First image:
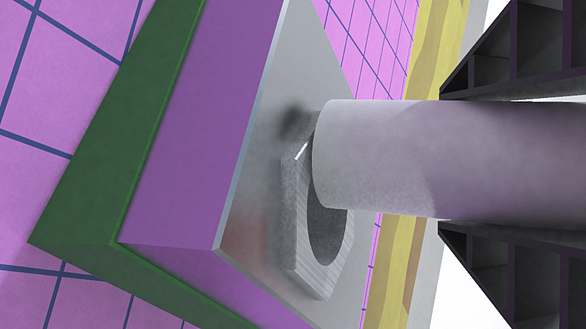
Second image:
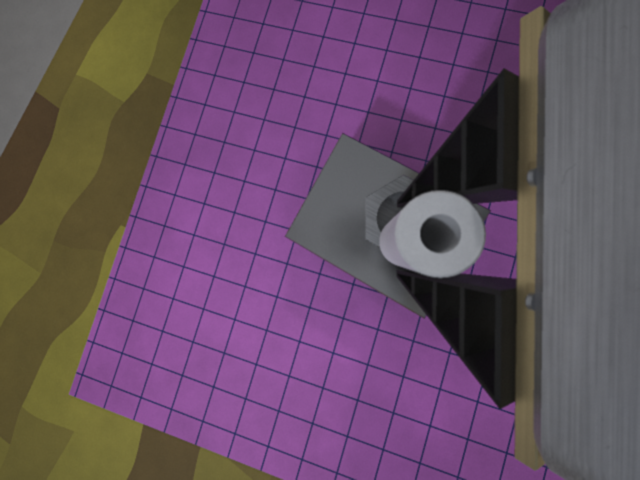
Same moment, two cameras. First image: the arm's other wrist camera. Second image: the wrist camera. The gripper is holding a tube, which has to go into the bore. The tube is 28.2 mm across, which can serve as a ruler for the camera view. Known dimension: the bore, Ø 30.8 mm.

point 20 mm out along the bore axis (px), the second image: [410, 215]
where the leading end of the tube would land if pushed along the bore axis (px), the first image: [329, 153]
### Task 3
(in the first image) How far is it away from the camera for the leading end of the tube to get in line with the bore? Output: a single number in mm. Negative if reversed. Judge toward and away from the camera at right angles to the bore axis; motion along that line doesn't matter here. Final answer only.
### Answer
1
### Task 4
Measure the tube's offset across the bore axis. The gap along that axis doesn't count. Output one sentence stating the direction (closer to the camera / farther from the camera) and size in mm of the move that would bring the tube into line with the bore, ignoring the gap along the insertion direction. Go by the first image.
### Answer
Move it 1 mm farther from the camera.
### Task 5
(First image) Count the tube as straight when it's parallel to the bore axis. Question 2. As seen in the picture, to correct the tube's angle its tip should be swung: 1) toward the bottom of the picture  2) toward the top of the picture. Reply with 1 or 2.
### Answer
1
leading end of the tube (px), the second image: [404, 241]
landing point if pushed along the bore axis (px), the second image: [404, 241]
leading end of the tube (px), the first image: [332, 153]
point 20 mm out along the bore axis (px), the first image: [405, 209]
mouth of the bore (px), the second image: [403, 217]
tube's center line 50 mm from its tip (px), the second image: [424, 237]
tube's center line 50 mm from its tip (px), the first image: [544, 165]
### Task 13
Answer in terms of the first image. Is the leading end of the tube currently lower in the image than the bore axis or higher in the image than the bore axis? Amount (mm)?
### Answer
higher, 14 mm
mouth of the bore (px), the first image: [329, 206]
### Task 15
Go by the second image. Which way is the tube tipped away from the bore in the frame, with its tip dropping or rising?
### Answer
dropping
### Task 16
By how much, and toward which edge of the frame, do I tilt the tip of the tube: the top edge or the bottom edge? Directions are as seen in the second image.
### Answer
3° toward the top edge
